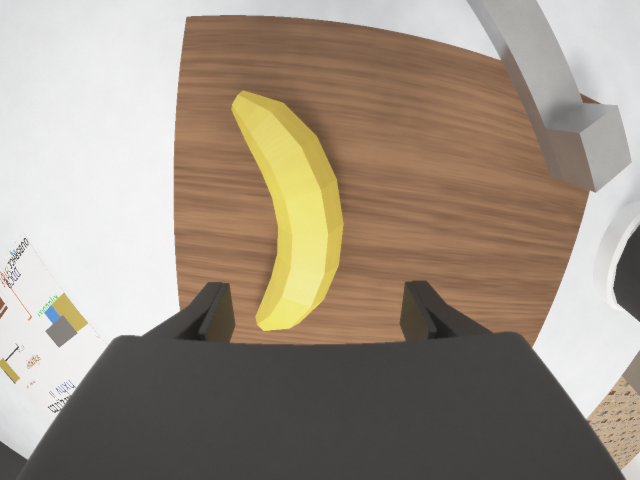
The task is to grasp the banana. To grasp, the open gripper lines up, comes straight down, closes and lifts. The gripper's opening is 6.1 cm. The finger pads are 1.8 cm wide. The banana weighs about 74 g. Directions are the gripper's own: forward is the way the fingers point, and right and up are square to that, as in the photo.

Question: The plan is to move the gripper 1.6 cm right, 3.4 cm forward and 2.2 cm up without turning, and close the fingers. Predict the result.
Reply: The fingers miss it, and close on air.

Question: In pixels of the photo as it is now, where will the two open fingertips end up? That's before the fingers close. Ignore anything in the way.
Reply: [282, 217] and [423, 217]

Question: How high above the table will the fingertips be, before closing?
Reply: 3.9 cm

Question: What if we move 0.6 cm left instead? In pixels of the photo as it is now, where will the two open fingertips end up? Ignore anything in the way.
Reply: [216, 304] and [385, 303]

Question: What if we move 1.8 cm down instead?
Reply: [239, 344] and [396, 342]

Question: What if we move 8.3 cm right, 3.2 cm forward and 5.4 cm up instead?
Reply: [443, 144] and [554, 156]

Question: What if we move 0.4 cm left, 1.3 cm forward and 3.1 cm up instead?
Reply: [221, 213] and [390, 211]
